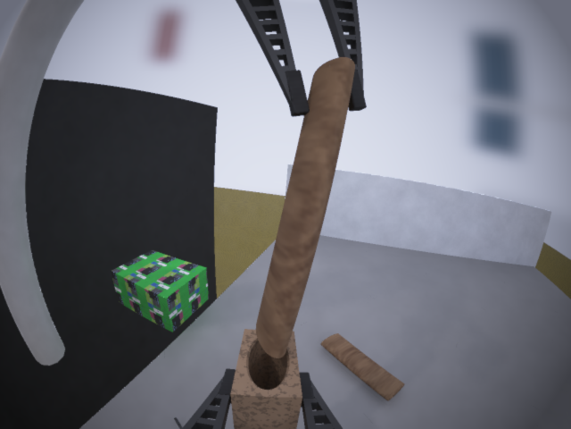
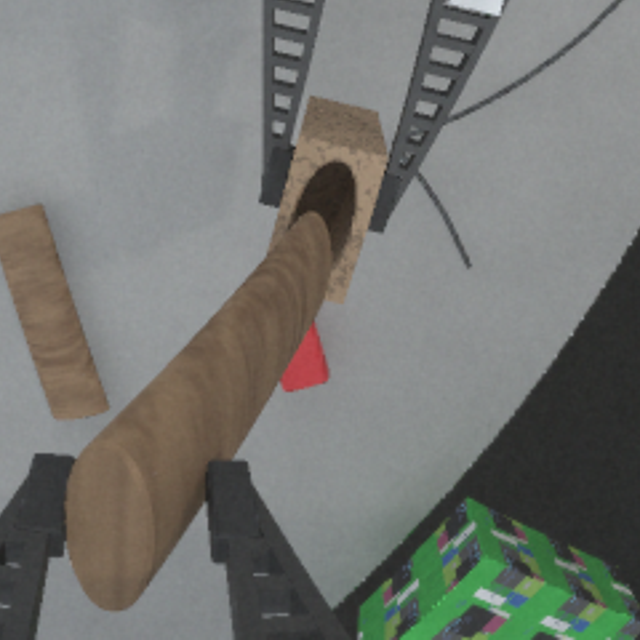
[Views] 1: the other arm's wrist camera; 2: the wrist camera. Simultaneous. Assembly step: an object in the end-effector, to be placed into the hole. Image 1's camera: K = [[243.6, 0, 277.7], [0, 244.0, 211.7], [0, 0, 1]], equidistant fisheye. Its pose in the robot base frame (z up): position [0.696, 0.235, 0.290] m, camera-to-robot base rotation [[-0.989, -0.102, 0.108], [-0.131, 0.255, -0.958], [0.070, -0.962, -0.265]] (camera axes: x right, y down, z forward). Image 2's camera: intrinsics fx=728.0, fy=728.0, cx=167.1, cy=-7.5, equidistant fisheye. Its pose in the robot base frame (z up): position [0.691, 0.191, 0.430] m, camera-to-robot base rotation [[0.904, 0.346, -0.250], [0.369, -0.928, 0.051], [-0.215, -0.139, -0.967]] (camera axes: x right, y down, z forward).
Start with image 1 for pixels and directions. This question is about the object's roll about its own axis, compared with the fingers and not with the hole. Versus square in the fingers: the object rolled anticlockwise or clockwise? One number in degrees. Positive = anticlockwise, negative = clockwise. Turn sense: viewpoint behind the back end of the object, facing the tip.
-1
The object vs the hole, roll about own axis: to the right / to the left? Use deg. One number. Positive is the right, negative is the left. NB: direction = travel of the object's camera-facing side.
10
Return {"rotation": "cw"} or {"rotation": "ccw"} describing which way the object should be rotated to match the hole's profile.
{"rotation": "cw"}
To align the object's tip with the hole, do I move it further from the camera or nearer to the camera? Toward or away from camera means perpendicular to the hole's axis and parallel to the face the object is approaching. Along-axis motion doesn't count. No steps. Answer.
Nearer
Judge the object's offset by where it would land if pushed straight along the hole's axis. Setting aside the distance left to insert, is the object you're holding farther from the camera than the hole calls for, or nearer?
Farther
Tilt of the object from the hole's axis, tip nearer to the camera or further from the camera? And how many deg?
Further, 1 deg
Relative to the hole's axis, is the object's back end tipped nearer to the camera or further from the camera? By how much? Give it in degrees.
Nearer, 1 deg
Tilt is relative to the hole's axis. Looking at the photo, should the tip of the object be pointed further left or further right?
It should be pointed further right.
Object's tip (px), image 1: (270, 335)
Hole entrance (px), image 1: (268, 358)
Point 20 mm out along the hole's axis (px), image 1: (269, 326)
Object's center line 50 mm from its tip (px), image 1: (292, 252)
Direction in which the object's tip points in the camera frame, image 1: [-0.22, 0.97, 0.11]
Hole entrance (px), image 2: (322, 223)
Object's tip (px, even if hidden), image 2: (307, 268)
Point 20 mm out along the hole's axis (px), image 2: (319, 245)
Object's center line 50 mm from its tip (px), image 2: (266, 328)
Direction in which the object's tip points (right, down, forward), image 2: [0.39, 0.02, 0.92]
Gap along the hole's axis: 4 mm
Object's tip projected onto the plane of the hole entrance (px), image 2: (307, 263)
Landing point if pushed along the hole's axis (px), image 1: (270, 341)
